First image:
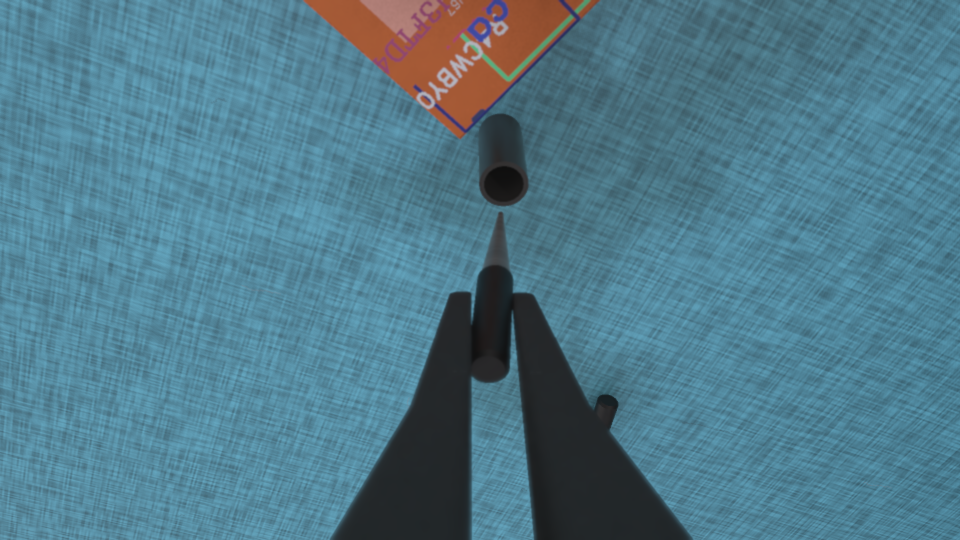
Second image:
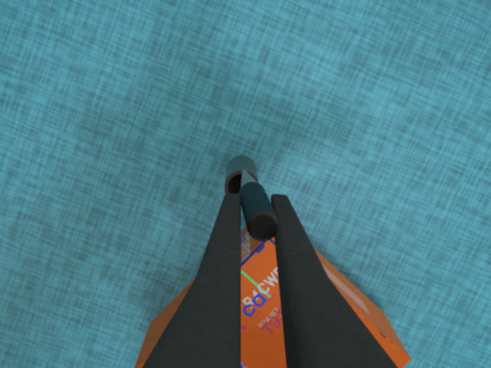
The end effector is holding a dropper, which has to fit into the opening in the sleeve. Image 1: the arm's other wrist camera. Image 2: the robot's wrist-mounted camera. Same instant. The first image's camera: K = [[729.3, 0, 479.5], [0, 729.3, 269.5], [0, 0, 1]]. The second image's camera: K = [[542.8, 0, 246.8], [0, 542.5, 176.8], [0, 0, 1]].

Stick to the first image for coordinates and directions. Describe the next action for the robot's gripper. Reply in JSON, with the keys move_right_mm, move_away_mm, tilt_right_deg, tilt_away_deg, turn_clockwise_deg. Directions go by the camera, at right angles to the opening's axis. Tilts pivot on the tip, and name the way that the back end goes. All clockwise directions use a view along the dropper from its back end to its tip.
{"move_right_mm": 1.5, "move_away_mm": -7.4, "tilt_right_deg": 4, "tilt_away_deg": 2, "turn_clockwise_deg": 0}

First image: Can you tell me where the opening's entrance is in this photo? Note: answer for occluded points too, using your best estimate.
(503, 184)

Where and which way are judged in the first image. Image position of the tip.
(500, 213)

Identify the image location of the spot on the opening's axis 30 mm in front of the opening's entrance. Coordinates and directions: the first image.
(507, 235)

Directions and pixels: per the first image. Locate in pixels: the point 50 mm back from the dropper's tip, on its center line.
(492, 310)

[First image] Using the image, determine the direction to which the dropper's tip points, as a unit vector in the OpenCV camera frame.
[0.06, -0.52, 0.85]

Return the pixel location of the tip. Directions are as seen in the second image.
(244, 171)

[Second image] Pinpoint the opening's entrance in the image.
(241, 187)

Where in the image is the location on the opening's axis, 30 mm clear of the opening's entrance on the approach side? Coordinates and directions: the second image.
(242, 205)

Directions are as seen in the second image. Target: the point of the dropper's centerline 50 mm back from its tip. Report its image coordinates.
(255, 205)

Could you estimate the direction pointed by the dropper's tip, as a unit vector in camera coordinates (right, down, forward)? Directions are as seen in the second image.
[-0.08, -0.22, 0.97]

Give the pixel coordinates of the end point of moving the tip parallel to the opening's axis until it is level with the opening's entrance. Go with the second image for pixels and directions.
(243, 169)

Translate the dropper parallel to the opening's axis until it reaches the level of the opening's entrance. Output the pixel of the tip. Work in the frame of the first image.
(500, 207)
